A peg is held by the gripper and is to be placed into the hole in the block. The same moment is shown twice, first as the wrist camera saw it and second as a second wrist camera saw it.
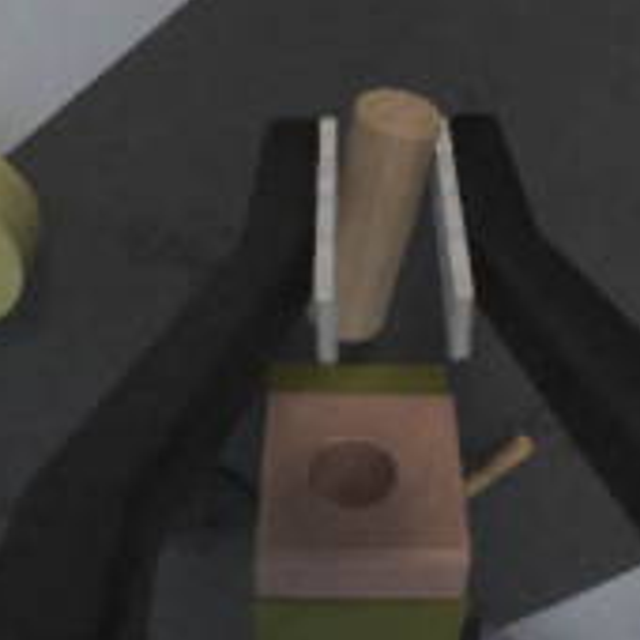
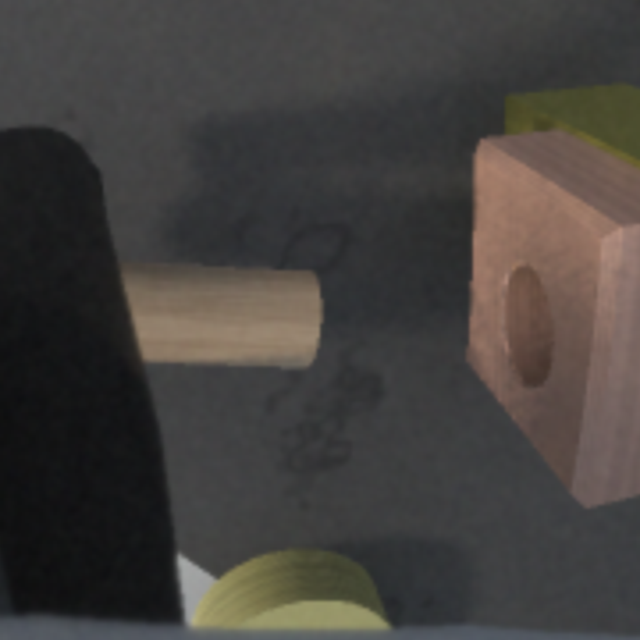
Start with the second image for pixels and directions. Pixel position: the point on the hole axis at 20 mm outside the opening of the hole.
(372, 350)
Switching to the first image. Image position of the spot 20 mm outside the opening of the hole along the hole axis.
(356, 397)
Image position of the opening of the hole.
(352, 471)
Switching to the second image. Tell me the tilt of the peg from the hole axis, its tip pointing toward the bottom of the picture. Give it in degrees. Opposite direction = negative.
8
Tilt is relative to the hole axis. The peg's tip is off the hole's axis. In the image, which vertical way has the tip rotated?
Down
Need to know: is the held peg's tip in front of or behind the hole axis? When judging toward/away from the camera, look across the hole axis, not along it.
behind
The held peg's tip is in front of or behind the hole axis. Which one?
behind
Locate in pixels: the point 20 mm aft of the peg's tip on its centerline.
(158, 312)
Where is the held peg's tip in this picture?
(308, 319)
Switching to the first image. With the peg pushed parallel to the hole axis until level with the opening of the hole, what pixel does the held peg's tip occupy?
(341, 407)
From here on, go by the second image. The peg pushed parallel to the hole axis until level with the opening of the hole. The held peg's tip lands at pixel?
(480, 295)
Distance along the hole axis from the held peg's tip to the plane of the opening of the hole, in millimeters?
24.6 mm
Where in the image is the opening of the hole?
(525, 326)
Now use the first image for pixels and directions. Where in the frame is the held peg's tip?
(345, 313)
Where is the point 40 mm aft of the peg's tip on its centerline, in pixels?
(398, 118)
